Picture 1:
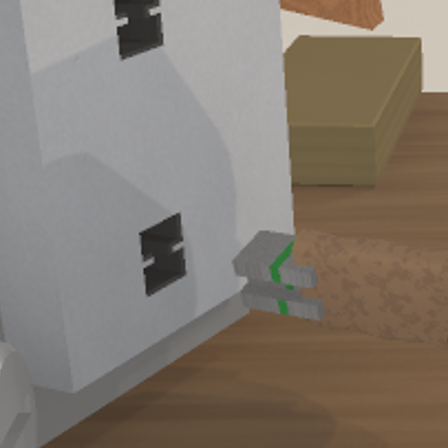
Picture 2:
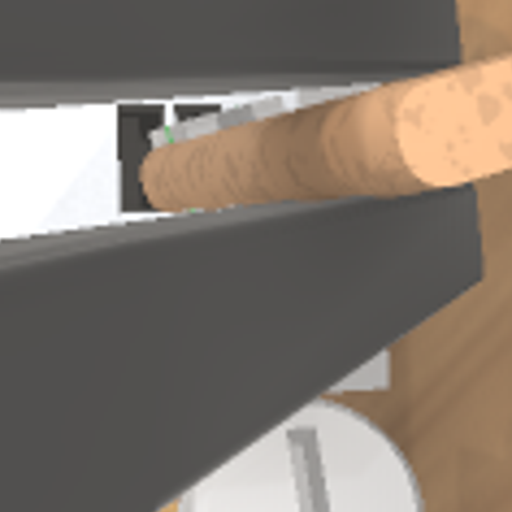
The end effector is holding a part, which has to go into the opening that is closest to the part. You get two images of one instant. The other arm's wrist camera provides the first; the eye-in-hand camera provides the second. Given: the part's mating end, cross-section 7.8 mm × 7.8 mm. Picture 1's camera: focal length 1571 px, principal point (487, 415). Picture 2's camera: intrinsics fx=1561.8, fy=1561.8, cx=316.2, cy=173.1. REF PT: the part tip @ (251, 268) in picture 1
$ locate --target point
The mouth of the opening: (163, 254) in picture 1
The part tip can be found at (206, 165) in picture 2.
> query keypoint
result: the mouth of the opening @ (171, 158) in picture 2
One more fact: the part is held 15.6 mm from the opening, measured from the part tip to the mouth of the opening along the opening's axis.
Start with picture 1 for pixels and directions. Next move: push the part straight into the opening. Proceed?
No. Roll the part 14 degrees clockwise, as seen from its tail end. Shift the part 1.4 mm farther from the camera. Then guide it straight in.
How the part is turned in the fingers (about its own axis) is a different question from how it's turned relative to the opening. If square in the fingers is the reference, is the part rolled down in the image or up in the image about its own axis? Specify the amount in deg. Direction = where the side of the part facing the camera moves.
9 degrees down
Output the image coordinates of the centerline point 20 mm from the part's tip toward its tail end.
(378, 289)
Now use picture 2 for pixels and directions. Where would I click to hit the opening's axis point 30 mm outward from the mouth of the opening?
(264, 142)
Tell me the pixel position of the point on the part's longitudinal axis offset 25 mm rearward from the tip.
(299, 148)
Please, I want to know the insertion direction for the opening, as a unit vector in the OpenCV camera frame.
[-0.31, 0.03, 0.95]
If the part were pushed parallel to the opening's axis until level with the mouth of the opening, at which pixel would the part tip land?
(163, 171)
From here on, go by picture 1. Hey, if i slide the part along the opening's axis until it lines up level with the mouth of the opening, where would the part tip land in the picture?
(158, 252)
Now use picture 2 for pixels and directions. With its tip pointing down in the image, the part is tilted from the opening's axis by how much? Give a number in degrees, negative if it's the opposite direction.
+1
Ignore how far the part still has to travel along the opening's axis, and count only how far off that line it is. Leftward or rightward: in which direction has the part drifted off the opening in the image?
Leftward
